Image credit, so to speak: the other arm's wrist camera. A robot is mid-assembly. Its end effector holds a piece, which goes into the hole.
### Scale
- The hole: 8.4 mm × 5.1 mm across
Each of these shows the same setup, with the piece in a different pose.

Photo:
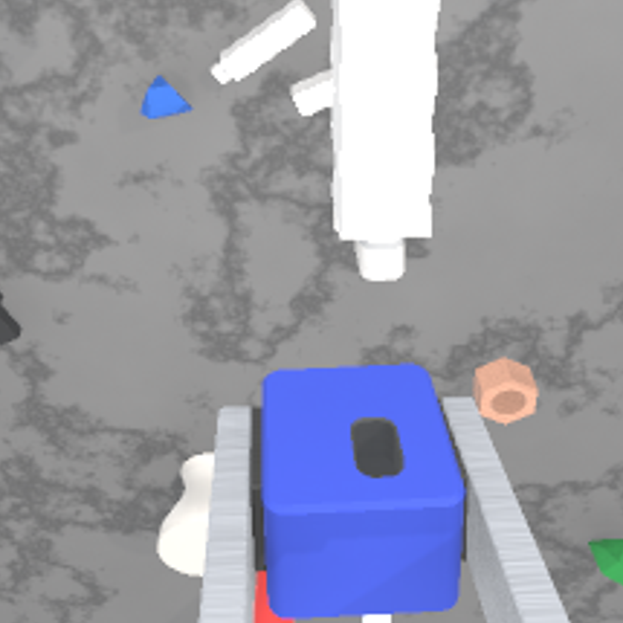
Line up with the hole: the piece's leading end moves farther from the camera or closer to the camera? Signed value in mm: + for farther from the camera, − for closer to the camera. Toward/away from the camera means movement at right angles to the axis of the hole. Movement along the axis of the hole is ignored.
0.0
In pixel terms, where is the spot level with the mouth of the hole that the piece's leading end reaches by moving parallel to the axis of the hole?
[376, 445]

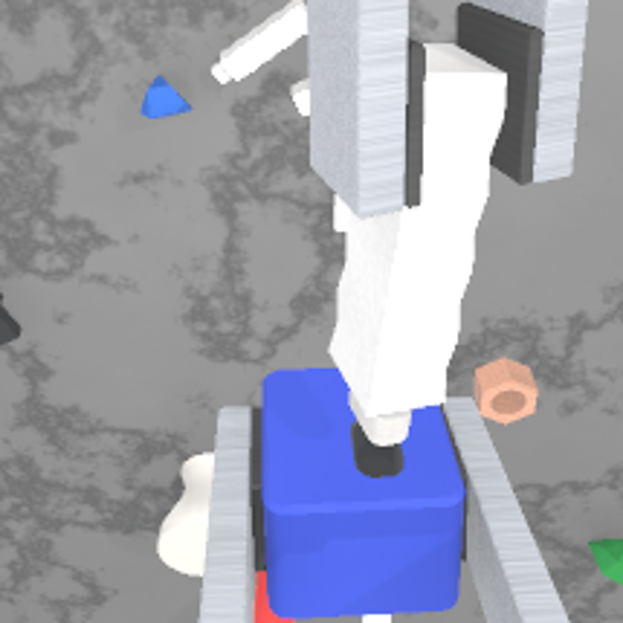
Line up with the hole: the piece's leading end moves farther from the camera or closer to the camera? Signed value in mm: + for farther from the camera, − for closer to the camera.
3.1
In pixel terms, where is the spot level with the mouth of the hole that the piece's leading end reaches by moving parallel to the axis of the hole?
[376, 467]

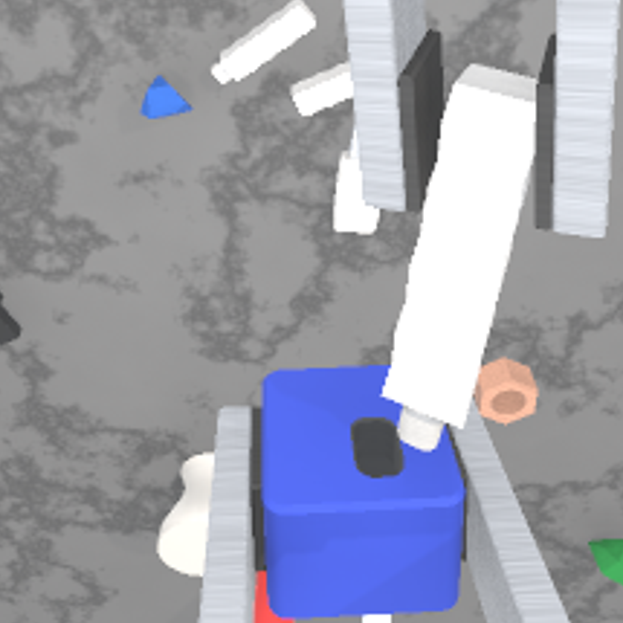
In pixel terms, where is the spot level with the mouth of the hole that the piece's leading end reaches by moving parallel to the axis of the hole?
[421, 447]

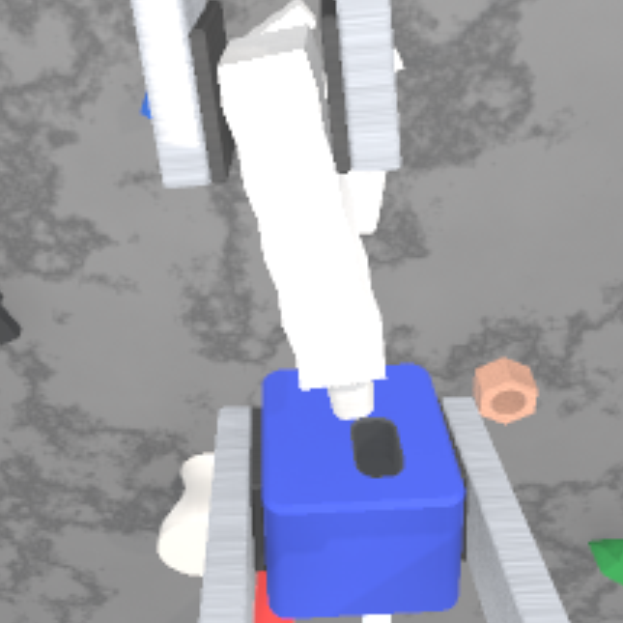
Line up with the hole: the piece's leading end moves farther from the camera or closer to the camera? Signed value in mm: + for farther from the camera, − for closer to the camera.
1.3
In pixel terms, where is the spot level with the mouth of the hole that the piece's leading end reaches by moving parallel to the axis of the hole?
[354, 452]

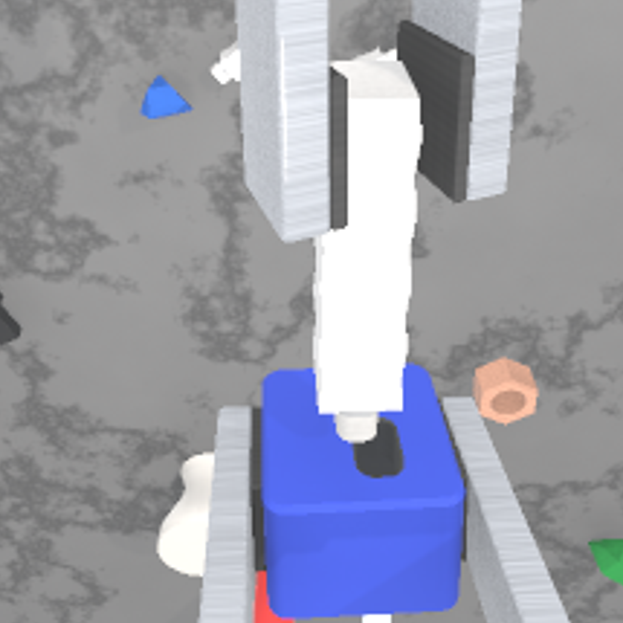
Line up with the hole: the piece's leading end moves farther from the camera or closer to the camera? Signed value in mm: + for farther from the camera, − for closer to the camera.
0.3
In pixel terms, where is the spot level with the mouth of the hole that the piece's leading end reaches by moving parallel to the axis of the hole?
[354, 446]

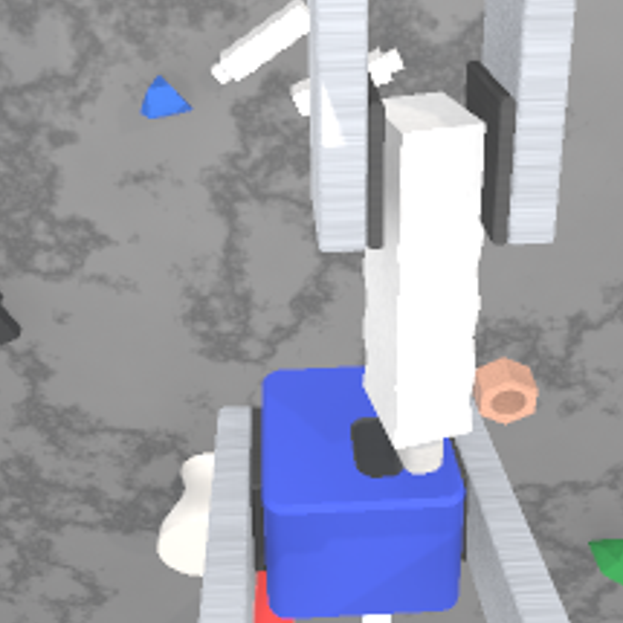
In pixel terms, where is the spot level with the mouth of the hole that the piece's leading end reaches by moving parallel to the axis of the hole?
[414, 448]

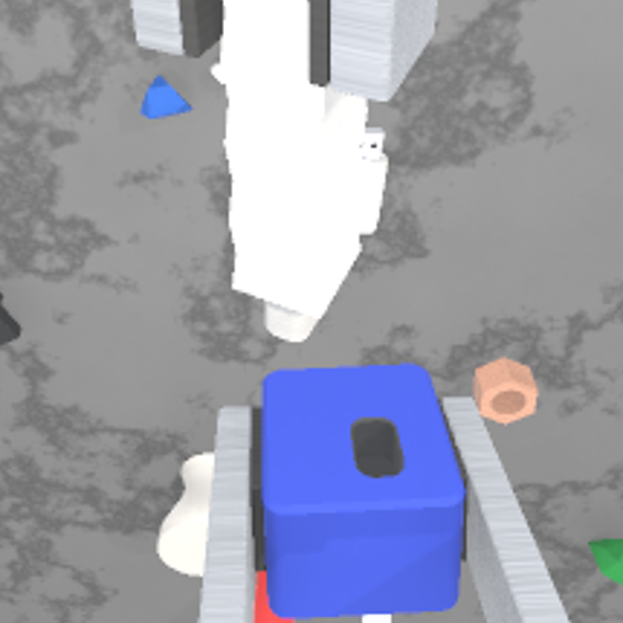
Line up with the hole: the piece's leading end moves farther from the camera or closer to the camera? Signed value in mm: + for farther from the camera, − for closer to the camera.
6.4
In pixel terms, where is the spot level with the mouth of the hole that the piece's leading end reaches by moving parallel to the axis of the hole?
[303, 489]

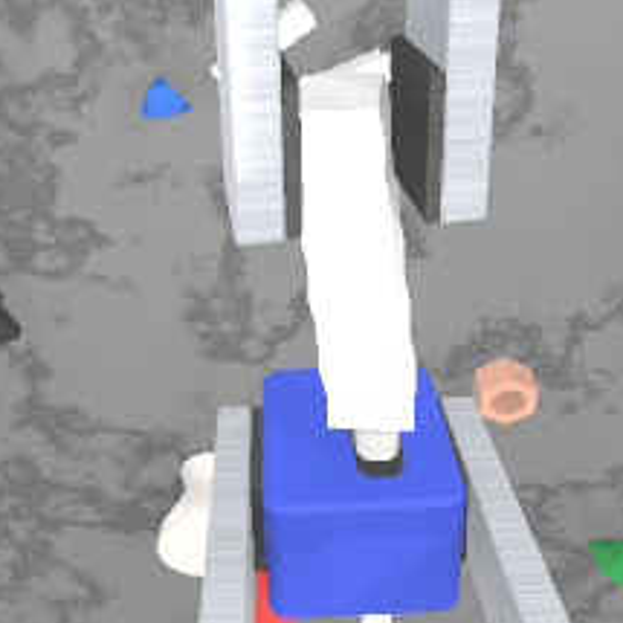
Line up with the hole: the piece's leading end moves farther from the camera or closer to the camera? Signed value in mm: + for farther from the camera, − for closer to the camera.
2.1
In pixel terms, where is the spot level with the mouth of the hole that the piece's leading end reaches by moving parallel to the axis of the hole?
[378, 459]
